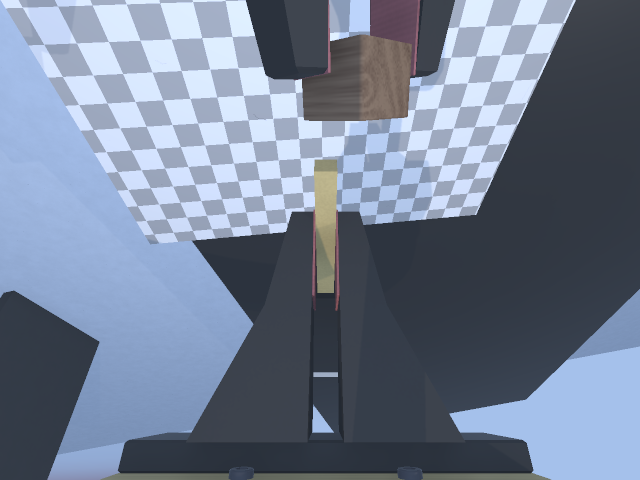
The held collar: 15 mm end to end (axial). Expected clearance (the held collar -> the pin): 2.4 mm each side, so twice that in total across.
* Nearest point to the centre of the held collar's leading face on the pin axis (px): x=325, y=115
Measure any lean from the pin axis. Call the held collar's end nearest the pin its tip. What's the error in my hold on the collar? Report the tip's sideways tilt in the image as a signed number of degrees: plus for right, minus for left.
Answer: 2.7°
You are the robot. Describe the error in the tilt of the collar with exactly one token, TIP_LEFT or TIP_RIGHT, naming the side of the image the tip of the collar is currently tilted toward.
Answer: TIP_RIGHT
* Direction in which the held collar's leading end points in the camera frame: [0.03, 0.93, 0.36]
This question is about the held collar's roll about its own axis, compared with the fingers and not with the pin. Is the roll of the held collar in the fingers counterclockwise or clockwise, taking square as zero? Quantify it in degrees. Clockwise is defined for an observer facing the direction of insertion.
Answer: 16.0° counterclockwise
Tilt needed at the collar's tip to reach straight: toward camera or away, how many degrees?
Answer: Away, 21.5°
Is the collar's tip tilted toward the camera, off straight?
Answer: Yes.
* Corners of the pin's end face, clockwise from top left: x=314, y=159, x=336, y=159, x=337, y=171, x=314, y=171
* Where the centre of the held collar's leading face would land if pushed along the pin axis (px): x=352, y=169
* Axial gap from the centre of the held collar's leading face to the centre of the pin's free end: 14.2 mm
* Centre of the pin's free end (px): x=325, y=165
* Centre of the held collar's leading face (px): x=355, y=119
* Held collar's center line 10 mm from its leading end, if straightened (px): x=358, y=75
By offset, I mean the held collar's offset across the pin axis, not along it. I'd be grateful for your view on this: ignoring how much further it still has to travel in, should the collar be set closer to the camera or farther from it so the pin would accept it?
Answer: farther
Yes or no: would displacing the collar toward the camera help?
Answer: No
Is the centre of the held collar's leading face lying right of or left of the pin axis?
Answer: Right
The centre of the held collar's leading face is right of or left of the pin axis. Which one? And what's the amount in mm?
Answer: 7.4 mm right
